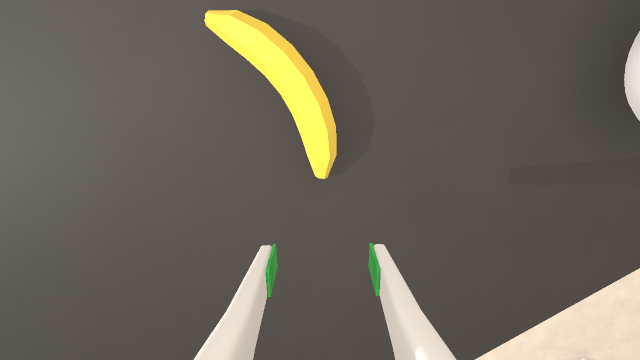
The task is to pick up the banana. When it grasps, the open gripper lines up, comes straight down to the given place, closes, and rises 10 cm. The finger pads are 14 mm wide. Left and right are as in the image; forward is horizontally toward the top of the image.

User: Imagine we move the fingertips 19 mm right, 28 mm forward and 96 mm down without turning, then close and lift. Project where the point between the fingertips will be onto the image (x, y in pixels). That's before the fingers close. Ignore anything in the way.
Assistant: (346, 156)

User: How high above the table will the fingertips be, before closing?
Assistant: 12 mm

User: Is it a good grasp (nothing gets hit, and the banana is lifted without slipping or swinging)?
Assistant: No

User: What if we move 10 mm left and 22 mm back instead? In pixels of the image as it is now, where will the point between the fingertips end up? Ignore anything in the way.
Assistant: (302, 291)

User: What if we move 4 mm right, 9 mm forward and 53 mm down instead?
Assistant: (327, 200)
